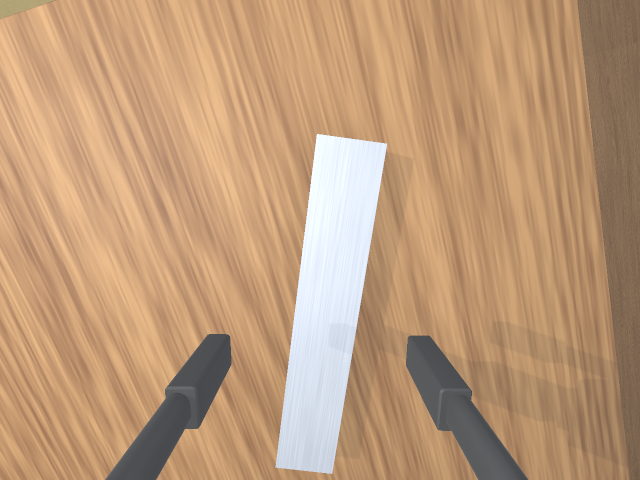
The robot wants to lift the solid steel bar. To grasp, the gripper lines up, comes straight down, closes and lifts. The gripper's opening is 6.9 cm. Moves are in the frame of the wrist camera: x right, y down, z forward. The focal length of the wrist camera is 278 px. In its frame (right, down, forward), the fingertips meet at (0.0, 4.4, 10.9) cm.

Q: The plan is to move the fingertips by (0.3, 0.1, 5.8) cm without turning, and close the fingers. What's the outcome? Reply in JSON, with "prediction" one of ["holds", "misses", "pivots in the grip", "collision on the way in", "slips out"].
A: {"prediction": "holds"}

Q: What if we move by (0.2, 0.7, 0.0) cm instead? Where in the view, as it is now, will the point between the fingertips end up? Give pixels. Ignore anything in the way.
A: (324, 368)

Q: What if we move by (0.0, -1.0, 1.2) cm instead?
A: (318, 315)

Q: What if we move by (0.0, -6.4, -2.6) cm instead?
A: (318, 170)

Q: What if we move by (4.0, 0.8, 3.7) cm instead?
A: (395, 338)

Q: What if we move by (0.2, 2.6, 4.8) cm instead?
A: (322, 362)

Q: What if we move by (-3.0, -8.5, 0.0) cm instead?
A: (243, 134)

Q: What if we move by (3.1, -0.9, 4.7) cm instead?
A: (373, 301)

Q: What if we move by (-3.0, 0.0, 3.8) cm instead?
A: (263, 321)
